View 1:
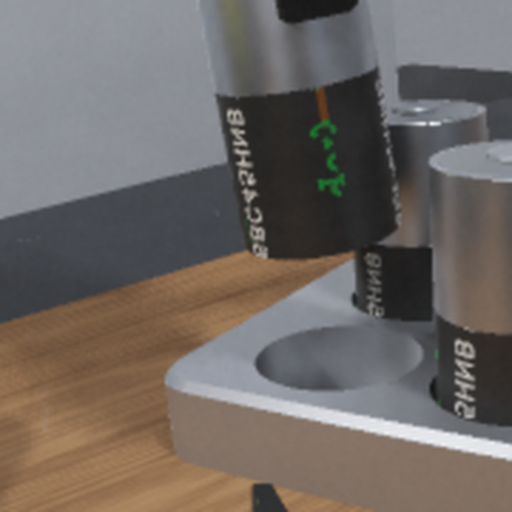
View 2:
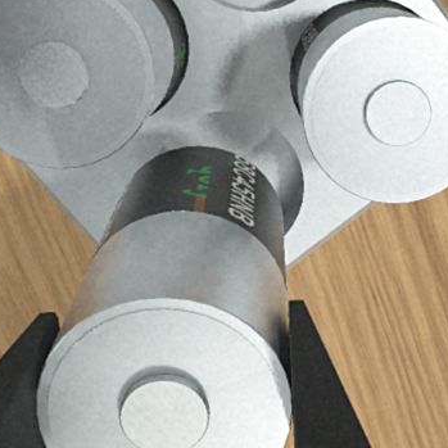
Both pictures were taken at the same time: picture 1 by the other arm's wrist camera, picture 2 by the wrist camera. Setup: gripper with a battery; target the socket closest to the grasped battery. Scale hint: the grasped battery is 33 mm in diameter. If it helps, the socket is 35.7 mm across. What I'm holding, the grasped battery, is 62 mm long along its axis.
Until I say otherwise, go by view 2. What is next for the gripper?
Tilt the battery's back end 5 deg nearer to the camera, pivoting on its tip. Shift the battery 4 mm to the right and 1 mm nearer to the camera. Then slide it straight in.
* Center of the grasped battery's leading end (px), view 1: x=322, y=232
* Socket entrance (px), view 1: x=338, y=356
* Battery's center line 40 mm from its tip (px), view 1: x=290, y=42
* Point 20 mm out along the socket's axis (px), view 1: x=332, y=266
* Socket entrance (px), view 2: x=226, y=187
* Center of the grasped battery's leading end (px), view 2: x=200, y=224
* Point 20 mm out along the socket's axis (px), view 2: x=221, y=213
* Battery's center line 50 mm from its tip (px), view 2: x=174, y=364
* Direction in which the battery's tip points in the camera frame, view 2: [-0.06, -0.30, 0.95]
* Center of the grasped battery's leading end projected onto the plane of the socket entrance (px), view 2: x=210, y=188
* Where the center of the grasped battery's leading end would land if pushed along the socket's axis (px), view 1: x=331, y=350
